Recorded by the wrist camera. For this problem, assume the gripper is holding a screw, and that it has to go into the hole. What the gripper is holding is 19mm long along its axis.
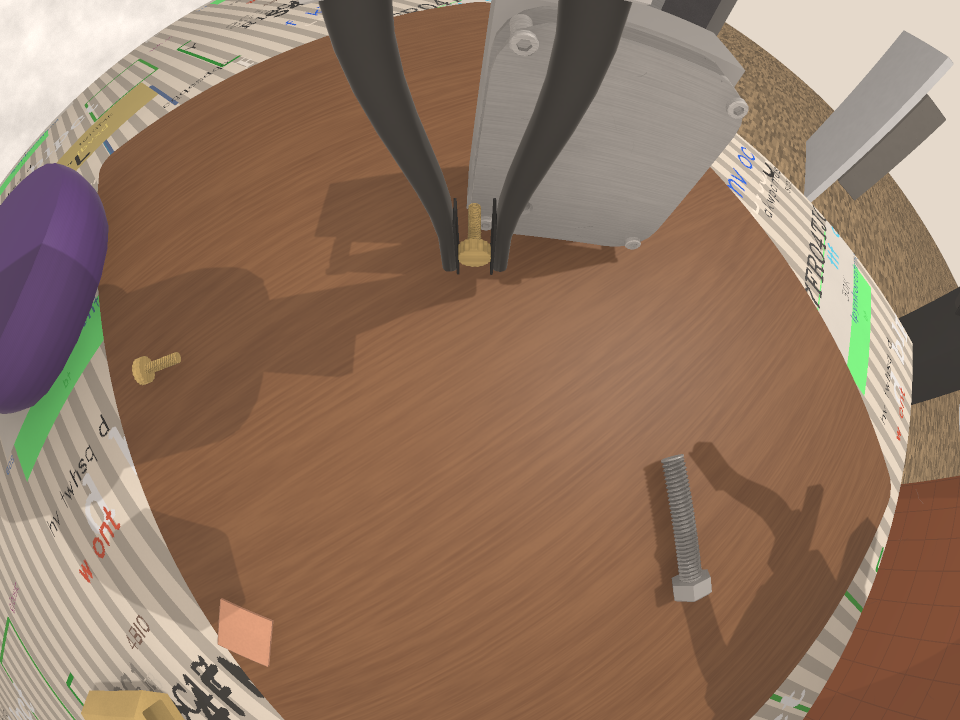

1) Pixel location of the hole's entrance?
[522, 208]

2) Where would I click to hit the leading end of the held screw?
[474, 206]

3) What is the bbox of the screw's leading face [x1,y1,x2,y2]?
[468, 202, 481, 210]

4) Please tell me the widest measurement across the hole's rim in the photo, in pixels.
16 px

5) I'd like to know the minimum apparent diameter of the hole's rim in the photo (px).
10 px

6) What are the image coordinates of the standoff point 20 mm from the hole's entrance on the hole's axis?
[524, 262]

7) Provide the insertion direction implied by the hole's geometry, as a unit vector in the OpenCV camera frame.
[0.03, -0.96, 0.29]

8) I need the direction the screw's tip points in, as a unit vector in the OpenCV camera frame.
[0.00, -0.96, 0.28]

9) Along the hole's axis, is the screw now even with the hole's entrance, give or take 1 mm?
Yes

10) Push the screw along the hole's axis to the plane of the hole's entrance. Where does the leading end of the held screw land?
[474, 206]

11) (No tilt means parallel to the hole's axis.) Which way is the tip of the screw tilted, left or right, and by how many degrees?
Left, 2 degrees

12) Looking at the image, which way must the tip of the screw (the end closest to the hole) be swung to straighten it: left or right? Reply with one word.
right

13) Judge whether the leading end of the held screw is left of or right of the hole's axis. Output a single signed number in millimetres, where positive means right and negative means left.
-14.7

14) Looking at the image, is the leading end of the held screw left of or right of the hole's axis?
Left
